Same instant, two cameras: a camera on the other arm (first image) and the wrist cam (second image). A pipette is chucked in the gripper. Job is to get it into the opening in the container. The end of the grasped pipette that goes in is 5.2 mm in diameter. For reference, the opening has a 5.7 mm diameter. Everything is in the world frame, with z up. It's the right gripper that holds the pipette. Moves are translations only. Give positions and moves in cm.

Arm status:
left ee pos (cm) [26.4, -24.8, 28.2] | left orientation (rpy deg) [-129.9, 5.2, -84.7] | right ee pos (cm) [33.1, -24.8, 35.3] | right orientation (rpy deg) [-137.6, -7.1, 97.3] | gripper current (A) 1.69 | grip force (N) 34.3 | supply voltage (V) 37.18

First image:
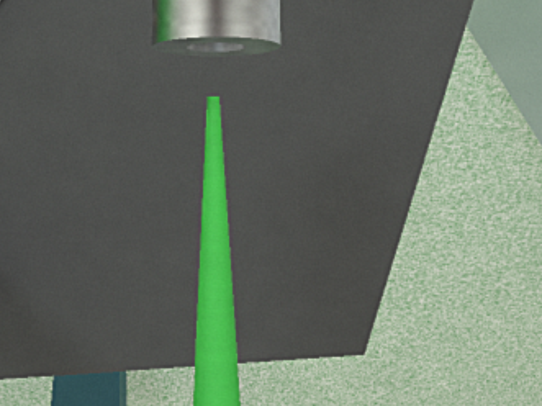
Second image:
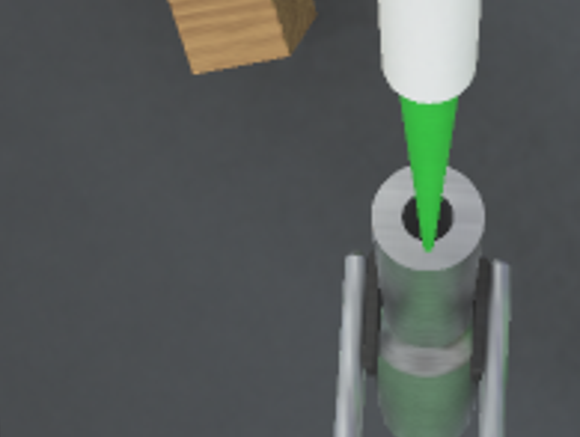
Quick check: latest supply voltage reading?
37.18 V
